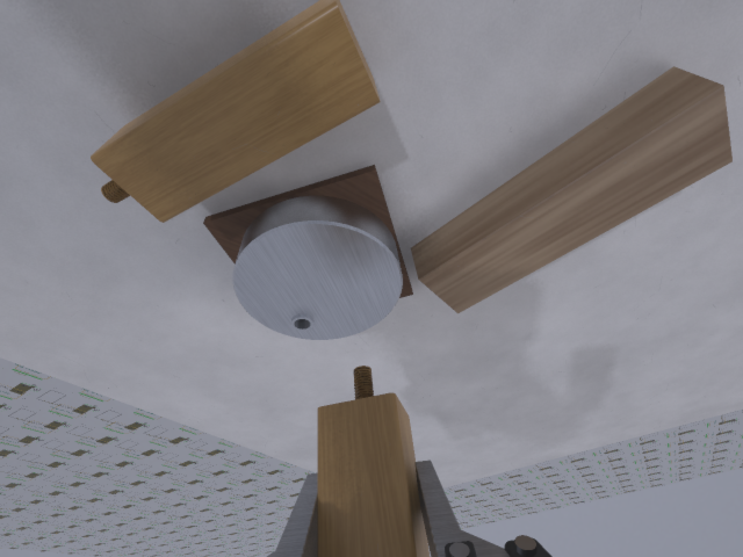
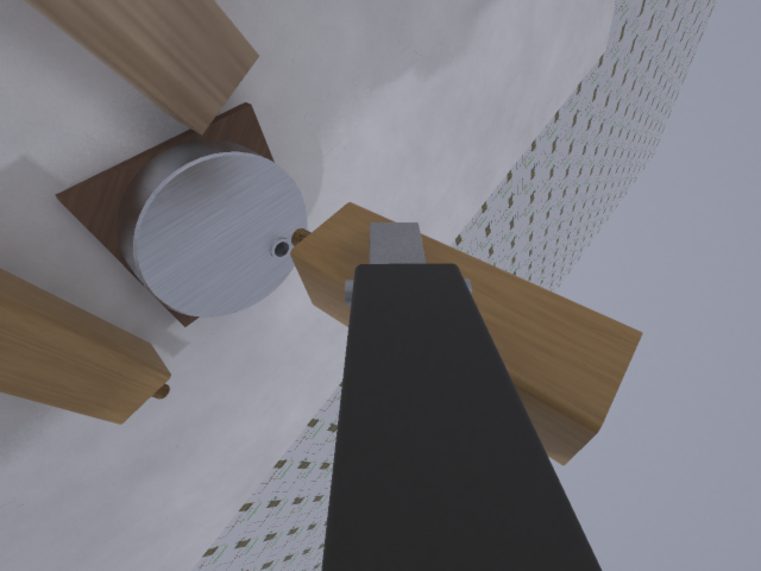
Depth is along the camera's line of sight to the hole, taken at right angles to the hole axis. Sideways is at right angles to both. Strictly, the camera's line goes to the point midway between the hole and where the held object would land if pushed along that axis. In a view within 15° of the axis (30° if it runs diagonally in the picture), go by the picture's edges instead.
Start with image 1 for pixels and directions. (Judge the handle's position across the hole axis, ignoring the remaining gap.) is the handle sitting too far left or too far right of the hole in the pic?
too far right
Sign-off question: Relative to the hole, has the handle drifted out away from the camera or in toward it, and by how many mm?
In toward the camera, 15.5 mm
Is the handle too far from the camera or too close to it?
Too close to the camera, by 15.5 mm.
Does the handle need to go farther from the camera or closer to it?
Farther from the camera, by 15.5 mm.
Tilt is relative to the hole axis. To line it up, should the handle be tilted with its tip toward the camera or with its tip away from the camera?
Tilt it 5.3° with its tip away from the camera.
